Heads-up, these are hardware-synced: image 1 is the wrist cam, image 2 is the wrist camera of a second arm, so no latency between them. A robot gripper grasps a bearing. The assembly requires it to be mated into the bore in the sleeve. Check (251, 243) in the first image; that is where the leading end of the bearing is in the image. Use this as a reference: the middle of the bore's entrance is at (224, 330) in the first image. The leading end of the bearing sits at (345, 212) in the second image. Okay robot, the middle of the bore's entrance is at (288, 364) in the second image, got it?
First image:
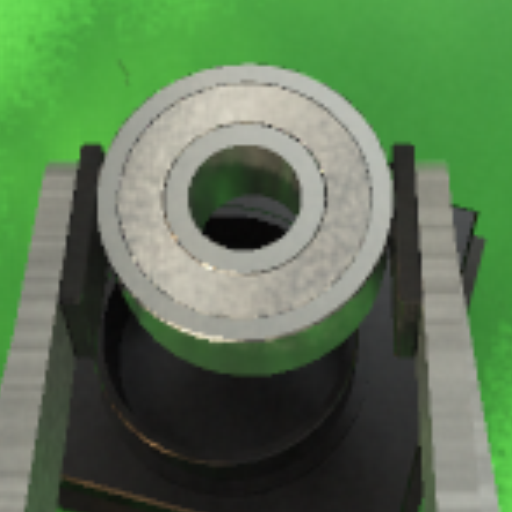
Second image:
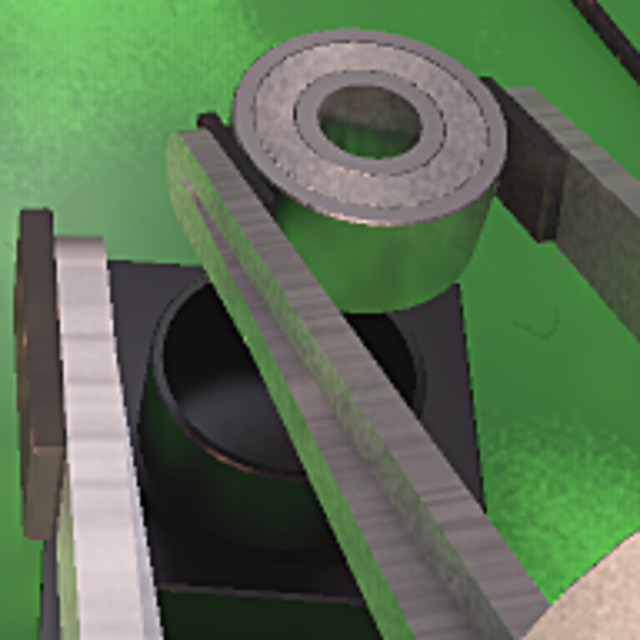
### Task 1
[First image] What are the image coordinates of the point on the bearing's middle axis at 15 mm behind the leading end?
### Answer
(245, 200)

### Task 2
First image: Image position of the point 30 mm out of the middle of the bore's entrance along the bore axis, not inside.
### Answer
(206, 271)

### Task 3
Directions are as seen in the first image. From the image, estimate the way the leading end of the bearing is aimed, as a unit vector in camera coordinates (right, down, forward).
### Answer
[0.00, 0.33, 0.94]

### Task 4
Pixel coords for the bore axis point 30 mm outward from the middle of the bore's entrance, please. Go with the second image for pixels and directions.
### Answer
(328, 218)

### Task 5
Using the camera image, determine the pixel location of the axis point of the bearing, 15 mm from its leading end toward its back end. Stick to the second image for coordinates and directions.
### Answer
(367, 128)

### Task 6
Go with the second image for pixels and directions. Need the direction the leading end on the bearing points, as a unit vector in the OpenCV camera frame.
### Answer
[-0.01, 0.63, 0.78]

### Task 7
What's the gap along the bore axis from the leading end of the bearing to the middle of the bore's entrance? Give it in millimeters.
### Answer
24.3 mm

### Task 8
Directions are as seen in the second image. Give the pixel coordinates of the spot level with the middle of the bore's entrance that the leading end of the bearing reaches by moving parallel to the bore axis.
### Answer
(311, 329)

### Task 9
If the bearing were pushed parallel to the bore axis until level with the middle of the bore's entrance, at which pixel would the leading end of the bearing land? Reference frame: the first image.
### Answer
(260, 294)

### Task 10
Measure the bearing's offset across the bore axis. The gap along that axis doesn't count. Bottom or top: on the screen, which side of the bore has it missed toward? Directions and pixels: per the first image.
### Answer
top

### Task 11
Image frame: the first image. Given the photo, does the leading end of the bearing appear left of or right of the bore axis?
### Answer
Right
